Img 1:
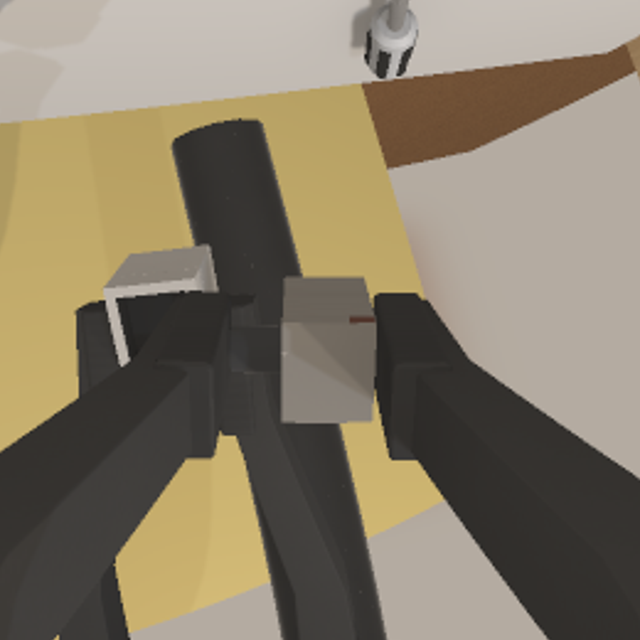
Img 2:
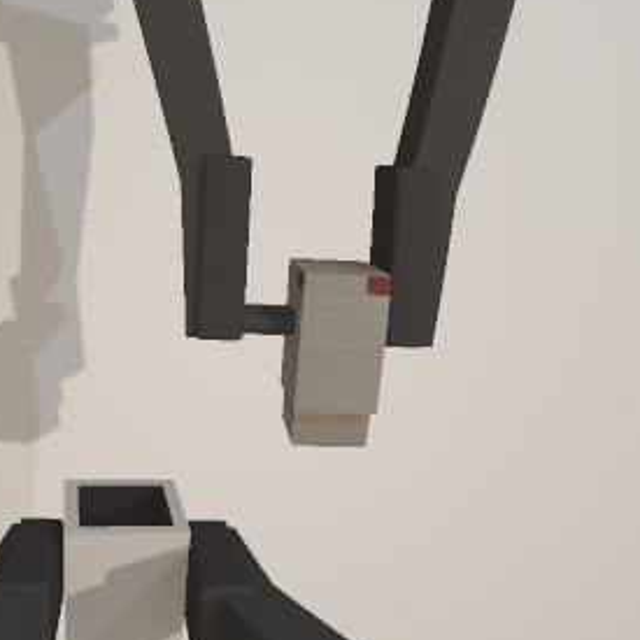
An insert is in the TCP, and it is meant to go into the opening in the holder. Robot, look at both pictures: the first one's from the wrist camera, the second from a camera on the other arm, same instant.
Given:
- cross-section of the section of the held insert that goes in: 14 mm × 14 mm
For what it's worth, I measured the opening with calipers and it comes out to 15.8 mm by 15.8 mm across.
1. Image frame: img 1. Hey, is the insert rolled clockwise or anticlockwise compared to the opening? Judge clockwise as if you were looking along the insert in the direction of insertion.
Clockwise
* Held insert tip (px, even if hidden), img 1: (322, 309)
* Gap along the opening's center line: 12 mm
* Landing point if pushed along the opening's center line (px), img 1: (321, 290)
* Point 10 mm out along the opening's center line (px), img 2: (124, 454)
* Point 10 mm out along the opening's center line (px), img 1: (149, 344)
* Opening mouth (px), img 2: (123, 504)
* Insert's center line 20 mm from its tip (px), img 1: (326, 347)
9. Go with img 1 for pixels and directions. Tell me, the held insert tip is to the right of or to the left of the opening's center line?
Right
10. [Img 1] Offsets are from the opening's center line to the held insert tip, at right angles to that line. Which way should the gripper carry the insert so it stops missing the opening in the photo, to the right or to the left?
It should carry it to the left.
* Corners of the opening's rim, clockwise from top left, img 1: (116, 299), (184, 291), (197, 355), (131, 362)
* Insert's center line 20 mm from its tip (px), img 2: (332, 330)
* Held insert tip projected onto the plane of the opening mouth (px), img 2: (315, 489)
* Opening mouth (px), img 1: (157, 327)
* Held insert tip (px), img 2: (322, 433)
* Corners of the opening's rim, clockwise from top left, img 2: (79, 485), (161, 485), (172, 524), (80, 525)
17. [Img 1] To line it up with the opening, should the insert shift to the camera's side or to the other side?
the other side
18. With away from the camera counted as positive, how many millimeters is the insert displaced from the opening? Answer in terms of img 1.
-17 mm
